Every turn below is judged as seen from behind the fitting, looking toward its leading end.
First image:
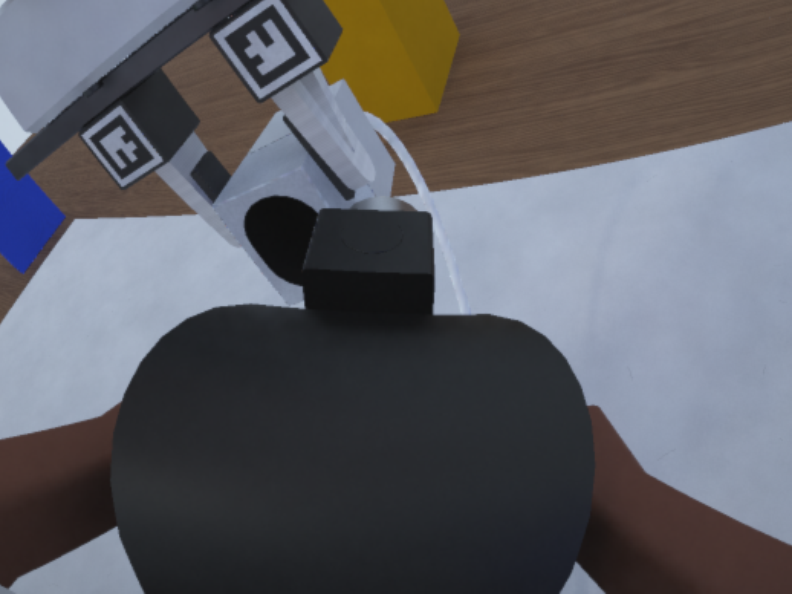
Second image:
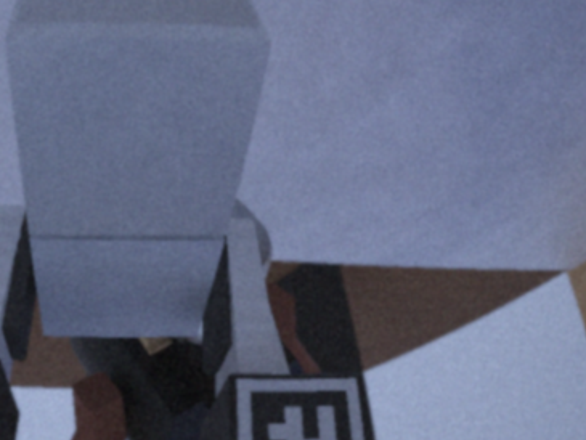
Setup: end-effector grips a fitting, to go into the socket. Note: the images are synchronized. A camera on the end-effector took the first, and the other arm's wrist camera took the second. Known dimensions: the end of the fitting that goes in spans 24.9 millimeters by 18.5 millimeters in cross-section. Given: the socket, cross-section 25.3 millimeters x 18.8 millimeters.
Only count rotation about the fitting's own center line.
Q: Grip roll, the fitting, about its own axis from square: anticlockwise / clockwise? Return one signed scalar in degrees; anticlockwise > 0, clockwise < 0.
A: 0
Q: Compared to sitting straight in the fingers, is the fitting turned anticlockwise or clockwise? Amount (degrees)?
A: 0 degrees
